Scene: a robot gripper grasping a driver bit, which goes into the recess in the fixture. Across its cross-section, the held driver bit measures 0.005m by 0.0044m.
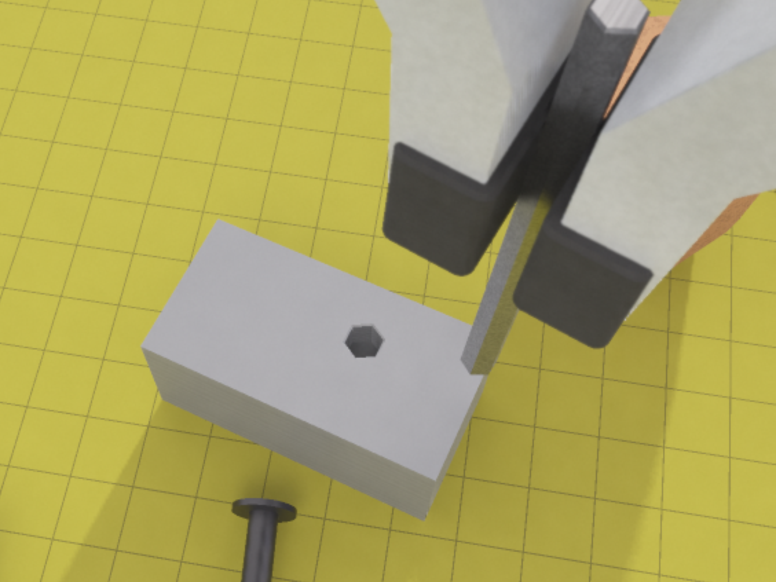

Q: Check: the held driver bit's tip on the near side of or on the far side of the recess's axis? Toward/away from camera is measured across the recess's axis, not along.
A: Near side
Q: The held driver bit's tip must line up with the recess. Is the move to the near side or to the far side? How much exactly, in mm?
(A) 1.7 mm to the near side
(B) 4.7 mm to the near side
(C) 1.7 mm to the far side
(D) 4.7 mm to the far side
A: D
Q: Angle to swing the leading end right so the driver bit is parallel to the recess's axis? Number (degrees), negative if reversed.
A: 2
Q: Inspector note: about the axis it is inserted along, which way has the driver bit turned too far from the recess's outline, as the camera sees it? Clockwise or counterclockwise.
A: clockwise
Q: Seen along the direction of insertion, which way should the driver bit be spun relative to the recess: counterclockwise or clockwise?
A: It should be spun counterclockwise.
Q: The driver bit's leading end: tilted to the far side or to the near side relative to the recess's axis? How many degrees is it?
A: 0°
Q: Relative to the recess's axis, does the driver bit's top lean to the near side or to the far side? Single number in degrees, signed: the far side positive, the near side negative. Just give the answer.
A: 0
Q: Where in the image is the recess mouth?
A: [364, 341]
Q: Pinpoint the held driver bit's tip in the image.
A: [478, 360]
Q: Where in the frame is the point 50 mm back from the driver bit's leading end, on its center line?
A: [559, 157]
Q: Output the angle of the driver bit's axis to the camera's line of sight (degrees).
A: 24°
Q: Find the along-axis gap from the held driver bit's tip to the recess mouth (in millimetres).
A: 10.4 mm
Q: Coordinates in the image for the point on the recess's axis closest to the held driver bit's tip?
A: [365, 310]
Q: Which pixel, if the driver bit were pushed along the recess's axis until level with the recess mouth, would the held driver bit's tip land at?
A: [469, 389]
